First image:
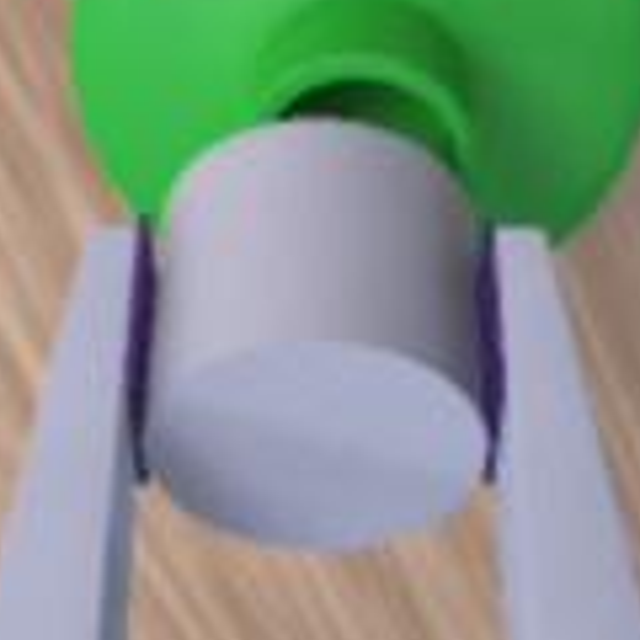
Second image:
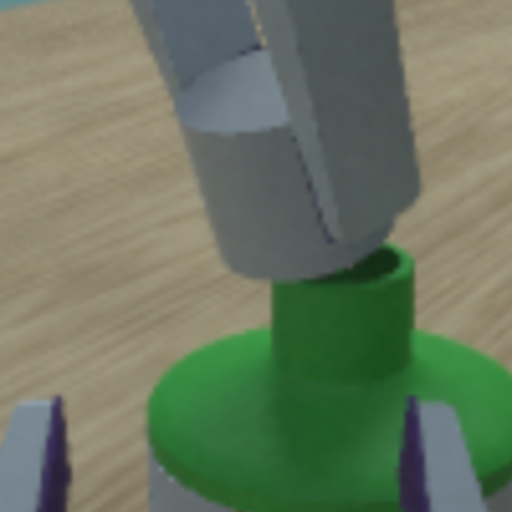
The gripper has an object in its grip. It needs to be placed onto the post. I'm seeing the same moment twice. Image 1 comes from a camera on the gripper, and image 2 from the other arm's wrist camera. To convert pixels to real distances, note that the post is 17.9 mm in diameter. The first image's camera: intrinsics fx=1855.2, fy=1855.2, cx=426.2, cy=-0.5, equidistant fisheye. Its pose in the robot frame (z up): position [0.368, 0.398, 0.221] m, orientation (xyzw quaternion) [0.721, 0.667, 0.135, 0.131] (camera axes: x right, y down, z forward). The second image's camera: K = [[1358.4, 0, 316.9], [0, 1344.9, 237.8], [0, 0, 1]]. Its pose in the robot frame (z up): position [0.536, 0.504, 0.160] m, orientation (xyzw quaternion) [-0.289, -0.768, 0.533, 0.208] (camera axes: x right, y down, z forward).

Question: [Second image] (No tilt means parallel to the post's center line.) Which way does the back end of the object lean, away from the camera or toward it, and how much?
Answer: Toward the camera, 11 degrees.
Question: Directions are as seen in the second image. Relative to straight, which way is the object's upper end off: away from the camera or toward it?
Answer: Its upper end is off toward the camera.
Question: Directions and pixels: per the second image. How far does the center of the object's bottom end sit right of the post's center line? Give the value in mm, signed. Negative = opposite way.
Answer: -4.4
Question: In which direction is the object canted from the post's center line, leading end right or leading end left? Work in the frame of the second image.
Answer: Right
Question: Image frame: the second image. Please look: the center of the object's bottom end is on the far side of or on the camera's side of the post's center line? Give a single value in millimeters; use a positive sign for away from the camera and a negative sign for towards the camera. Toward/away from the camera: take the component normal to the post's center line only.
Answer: 0.2
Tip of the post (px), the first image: [358, 168]
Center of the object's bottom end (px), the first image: [318, 231]
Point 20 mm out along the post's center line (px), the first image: [354, 309]
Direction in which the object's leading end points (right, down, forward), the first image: [-0.03, -0.62, 0.78]
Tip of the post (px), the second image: [343, 259]
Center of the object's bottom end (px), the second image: [307, 231]
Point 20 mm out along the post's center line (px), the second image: [346, 102]
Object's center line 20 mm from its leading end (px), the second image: [269, 87]
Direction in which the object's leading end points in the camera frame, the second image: [0.22, 0.84, 0.51]
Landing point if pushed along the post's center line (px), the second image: [307, 258]
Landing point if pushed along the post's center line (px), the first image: [319, 208]
